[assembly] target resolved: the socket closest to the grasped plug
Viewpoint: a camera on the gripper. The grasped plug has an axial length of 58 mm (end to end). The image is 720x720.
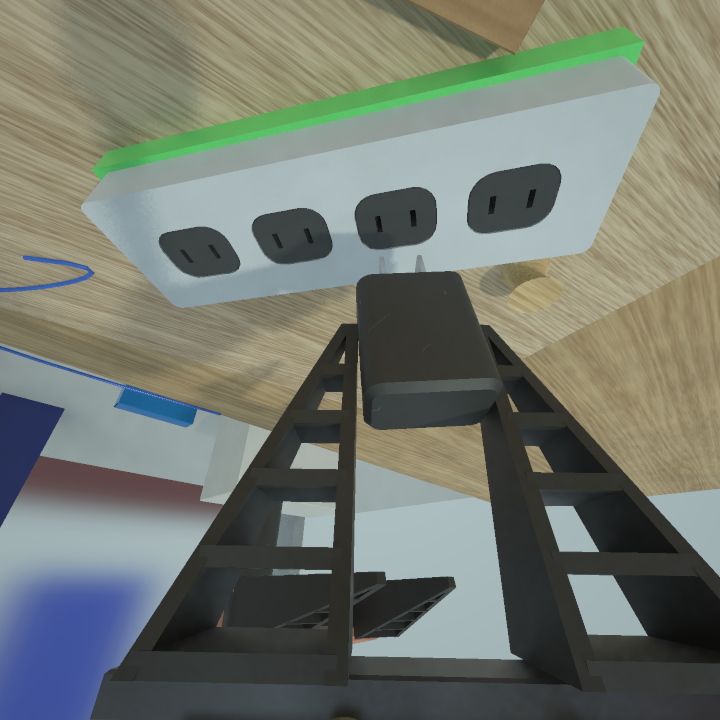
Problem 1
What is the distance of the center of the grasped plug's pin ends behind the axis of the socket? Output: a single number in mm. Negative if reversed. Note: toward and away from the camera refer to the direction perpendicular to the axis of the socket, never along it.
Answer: 3.4
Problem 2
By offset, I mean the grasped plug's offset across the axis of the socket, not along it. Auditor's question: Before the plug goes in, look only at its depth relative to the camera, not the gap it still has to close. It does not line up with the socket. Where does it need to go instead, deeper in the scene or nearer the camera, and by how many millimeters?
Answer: Nearer the camera, 3.4 mm
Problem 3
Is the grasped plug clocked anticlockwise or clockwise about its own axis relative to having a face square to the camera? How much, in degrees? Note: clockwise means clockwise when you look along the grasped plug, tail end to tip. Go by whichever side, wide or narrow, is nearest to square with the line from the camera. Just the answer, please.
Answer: 15° clockwise
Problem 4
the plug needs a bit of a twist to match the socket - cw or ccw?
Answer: ccw
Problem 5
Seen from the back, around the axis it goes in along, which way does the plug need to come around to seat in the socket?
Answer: Counterclockwise
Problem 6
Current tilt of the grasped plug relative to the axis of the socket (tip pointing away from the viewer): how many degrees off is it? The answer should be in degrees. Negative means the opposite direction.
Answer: 5
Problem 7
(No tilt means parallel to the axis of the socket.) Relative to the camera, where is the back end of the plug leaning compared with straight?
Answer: Toward the camera
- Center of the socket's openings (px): [395, 221]
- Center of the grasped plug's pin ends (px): [399, 263]
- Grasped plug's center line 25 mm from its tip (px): [410, 313]
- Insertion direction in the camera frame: [0.02, -0.84, 0.55]
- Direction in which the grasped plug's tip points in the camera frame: [-0.05, -0.78, 0.63]
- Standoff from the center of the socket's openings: 18.7 mm
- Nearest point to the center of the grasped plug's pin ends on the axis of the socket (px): [398, 255]
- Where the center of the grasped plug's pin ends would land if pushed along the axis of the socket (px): [397, 229]
